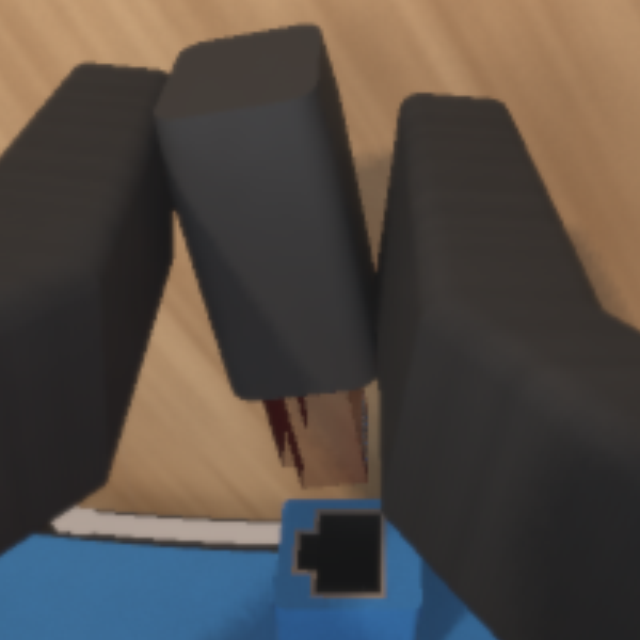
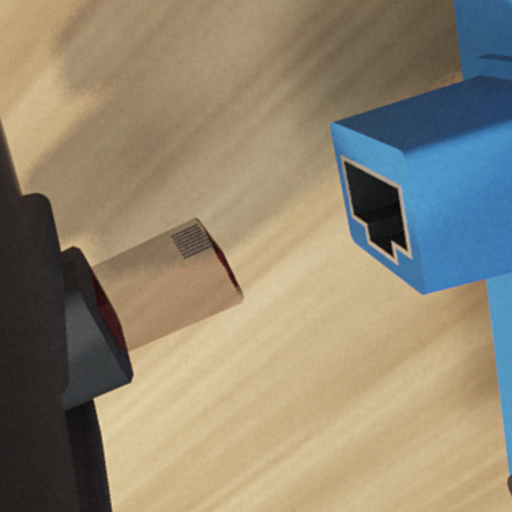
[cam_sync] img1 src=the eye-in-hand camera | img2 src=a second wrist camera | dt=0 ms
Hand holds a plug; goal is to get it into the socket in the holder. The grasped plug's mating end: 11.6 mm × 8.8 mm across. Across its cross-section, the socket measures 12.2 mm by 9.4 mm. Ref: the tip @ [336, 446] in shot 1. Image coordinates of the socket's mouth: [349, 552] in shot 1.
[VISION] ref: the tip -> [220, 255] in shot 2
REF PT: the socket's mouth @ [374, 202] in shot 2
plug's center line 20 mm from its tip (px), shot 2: [68, 324]
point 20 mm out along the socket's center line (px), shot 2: [193, 255]
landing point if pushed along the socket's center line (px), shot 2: [371, 212]
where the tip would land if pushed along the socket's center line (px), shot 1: [336, 544]

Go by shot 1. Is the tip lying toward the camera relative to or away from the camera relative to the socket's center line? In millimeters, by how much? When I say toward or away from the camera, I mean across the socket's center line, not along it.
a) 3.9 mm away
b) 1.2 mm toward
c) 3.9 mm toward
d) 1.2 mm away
d

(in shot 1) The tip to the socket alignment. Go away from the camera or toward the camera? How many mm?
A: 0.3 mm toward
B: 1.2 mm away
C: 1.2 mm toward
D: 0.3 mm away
C

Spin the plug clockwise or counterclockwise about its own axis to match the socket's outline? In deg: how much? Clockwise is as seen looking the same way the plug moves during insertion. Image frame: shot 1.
0 degrees

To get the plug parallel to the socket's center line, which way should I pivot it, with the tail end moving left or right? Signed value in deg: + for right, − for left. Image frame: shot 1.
10

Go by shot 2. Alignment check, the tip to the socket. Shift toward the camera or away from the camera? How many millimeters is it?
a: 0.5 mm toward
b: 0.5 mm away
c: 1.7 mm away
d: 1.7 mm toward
d

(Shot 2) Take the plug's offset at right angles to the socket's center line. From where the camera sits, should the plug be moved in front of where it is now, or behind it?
in front
